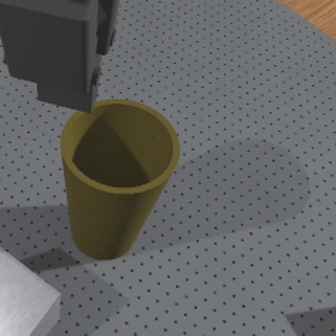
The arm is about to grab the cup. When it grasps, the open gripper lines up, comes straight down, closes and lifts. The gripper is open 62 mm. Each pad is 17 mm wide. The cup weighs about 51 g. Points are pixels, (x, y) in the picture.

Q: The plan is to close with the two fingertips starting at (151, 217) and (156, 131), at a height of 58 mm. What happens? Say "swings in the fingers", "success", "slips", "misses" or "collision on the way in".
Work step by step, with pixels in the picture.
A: Way in: a finger hits the cup at (147, 184).
Answer: collision on the way in
